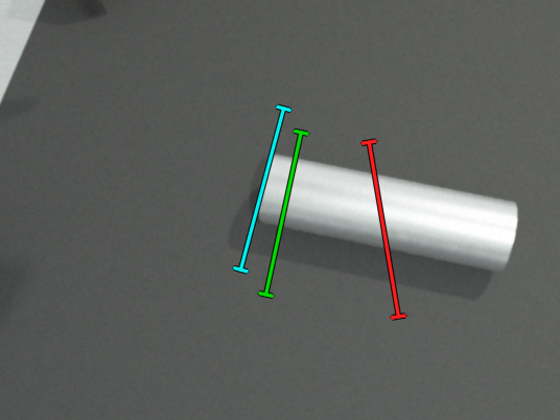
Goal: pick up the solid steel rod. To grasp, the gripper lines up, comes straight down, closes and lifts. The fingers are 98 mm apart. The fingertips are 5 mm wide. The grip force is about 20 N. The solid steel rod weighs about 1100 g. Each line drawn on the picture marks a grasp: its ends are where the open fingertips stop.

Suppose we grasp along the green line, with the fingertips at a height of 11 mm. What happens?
It swings in the fingers, since they grip too far from its center of mass.
